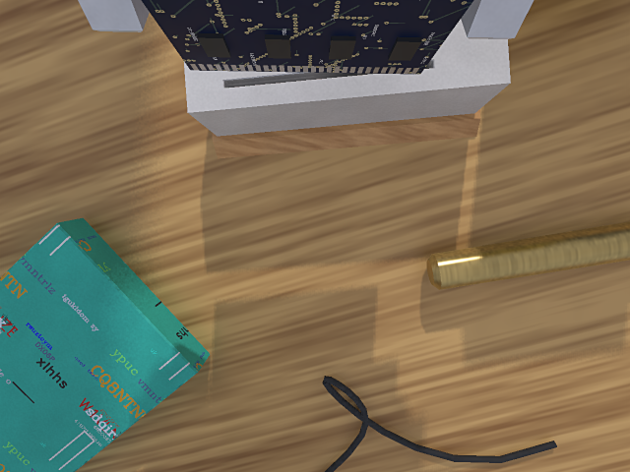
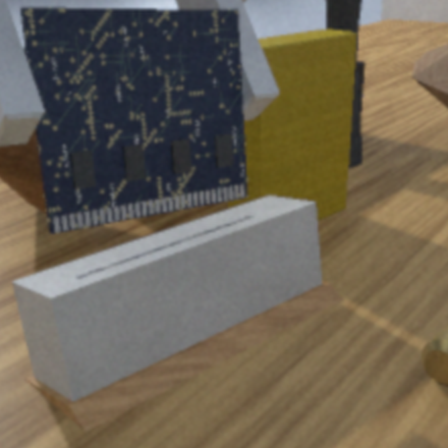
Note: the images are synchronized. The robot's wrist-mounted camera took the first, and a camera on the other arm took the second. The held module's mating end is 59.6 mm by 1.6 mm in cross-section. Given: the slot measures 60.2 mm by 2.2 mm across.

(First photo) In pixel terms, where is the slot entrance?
(327, 74)

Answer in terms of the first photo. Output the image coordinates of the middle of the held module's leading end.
(306, 69)

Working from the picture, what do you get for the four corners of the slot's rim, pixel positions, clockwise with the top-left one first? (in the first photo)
(224, 80), (431, 60), (432, 67), (225, 87)

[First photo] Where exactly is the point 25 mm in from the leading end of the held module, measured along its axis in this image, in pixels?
(306, 13)

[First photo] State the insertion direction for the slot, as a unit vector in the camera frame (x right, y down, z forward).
[0.06, -0.01, 1.00]

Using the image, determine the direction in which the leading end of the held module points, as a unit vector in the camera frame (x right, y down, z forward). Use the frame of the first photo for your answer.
[-0.03, -0.01, 1.00]

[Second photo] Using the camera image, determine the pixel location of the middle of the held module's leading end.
(157, 213)

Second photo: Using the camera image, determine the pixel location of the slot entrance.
(173, 243)

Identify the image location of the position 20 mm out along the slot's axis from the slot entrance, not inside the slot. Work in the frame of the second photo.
(162, 172)

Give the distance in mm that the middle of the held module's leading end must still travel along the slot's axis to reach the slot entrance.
10.3 mm

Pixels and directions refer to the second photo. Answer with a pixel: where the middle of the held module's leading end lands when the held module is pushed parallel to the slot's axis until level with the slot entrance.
(163, 250)

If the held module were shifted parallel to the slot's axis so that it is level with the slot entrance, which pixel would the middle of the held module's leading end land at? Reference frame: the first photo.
(309, 84)

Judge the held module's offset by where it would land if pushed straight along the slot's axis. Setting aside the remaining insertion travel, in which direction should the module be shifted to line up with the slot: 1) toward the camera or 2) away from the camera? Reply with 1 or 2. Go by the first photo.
2

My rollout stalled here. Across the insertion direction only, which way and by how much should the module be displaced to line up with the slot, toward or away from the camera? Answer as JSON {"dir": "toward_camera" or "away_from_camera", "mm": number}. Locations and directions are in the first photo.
{"dir": "away_from_camera", "mm": 2.3}

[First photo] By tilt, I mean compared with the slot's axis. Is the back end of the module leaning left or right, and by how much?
Right, 5°

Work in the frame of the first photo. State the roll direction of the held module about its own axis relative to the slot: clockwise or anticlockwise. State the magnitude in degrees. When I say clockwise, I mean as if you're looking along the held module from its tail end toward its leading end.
clockwise, 5 deg

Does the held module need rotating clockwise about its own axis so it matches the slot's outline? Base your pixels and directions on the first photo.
no
